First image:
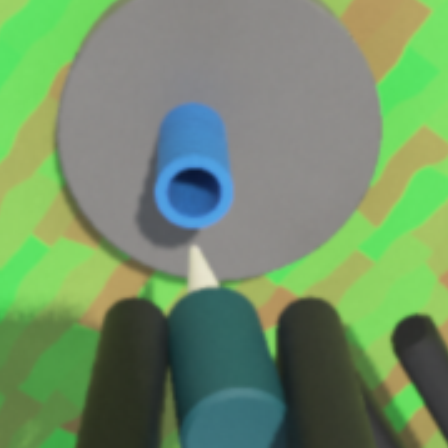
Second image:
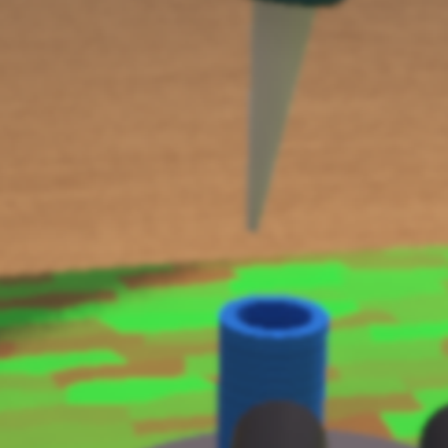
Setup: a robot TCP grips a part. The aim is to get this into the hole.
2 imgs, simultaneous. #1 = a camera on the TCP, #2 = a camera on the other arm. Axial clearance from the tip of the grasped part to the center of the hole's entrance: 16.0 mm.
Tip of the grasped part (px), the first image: (194, 250)
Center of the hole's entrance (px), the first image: (194, 192)
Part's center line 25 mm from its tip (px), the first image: (205, 300)
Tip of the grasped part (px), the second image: (251, 230)
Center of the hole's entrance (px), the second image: (274, 315)
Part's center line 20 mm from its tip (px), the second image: (269, 103)
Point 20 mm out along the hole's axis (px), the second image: (279, 195)
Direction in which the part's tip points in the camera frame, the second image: [-0.15, 0.88, 0.44]
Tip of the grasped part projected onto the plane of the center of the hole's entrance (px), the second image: (248, 327)
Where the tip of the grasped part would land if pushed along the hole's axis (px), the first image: (193, 219)
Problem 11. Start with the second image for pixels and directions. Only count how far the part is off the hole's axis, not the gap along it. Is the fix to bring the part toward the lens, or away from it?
Away from the lens, 5.2 mm.
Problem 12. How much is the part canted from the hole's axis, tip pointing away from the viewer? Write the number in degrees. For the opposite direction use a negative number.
-0.2
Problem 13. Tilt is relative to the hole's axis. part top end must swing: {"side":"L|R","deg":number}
{"side":"L","deg":5.5}
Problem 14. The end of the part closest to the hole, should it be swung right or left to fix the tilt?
It should be swung right.
